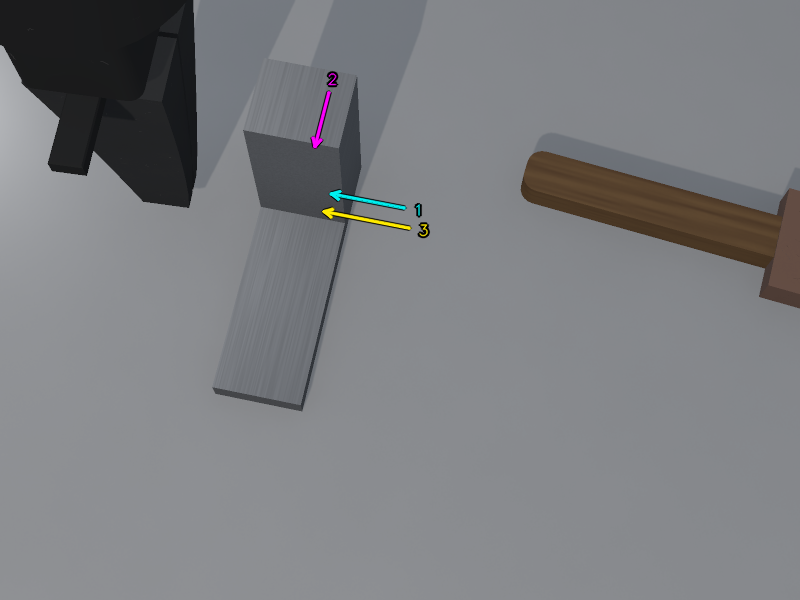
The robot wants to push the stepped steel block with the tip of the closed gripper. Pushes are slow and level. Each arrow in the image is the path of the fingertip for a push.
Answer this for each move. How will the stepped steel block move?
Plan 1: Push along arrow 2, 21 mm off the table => It slides along with almost no turn.
